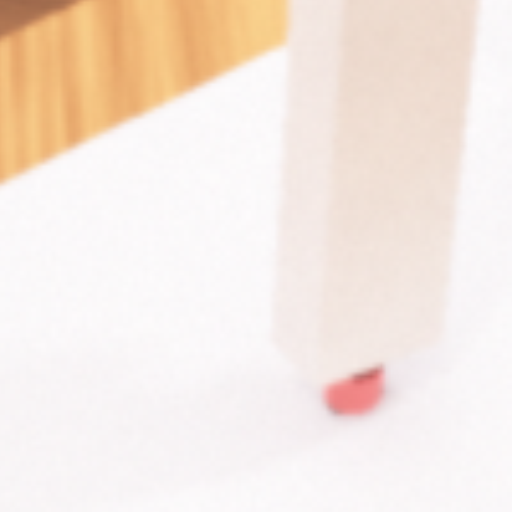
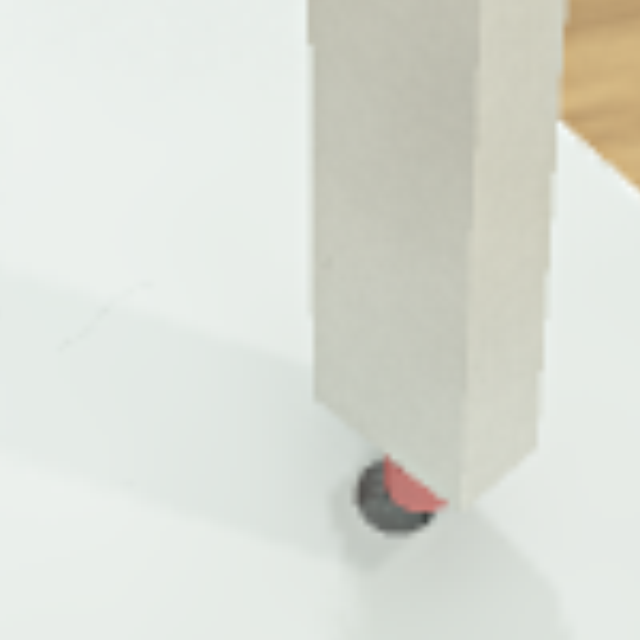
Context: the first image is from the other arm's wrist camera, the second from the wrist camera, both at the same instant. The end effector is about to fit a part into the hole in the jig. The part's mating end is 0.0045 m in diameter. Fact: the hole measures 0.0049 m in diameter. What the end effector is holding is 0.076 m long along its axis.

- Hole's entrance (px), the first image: x=353, y=394
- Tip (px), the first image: x=352, y=396
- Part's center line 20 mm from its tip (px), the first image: x=369, y=191
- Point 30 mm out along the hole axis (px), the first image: x=283, y=92
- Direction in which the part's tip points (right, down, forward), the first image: [-0.18, 0.75, 0.64]
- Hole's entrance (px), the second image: x=396, y=496
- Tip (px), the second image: x=422, y=482
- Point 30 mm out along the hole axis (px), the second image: x=458, y=251
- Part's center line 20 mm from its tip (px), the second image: x=428, y=257
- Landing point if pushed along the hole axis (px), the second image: x=420, y=490
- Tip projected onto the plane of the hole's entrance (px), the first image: x=354, y=407
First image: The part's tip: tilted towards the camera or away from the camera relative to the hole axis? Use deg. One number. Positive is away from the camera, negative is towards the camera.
-1
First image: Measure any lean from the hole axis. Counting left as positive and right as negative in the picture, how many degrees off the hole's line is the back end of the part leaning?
-13°
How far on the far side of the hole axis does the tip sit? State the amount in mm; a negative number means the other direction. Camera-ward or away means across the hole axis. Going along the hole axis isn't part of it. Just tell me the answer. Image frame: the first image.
-2
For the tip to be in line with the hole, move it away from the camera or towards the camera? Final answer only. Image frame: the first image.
Away
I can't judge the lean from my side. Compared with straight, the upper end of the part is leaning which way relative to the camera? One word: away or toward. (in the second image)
away
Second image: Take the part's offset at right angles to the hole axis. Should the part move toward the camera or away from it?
toward
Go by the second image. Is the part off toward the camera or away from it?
away
